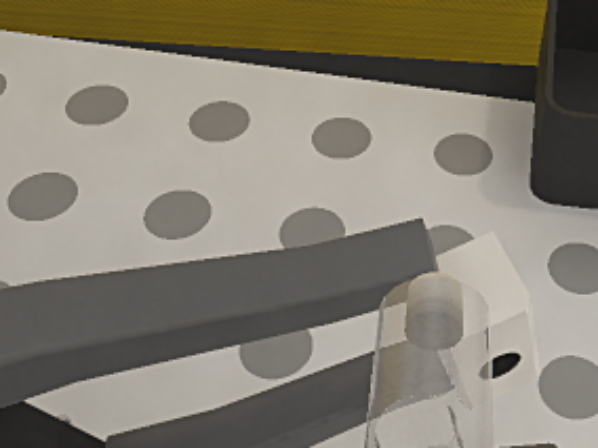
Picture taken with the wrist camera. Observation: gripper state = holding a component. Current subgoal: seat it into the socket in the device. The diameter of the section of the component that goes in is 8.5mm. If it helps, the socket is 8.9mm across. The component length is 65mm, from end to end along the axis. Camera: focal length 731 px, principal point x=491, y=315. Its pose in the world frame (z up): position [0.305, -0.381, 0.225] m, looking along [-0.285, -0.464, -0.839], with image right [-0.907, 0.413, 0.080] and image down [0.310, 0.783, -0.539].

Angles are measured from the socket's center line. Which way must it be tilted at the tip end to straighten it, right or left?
left
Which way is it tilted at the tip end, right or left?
right
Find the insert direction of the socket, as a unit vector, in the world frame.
[0.00, -1.00, -0.02]
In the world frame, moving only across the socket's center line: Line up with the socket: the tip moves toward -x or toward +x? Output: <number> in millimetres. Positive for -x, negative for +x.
+16.6
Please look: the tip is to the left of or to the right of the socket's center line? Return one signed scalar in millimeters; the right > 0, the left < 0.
-4.1
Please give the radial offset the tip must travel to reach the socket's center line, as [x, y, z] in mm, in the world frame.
[-16.6, 0.7, -41.2]
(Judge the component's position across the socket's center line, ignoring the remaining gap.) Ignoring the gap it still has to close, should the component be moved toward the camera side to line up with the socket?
No
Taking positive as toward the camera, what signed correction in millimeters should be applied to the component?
-44.2 mm
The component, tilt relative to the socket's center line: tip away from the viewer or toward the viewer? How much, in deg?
17 degrees away
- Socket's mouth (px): x=500, y=366
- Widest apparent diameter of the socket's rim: 43 px
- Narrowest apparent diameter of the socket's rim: 18 px
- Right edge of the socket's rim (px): x=519, y=356
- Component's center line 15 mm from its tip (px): x=432, y=367
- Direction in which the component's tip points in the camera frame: [-0.02, -0.73, 0.68]
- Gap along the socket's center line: 4.3 mm
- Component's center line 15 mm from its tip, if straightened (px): x=475, y=371
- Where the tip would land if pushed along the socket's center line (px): x=425, y=270
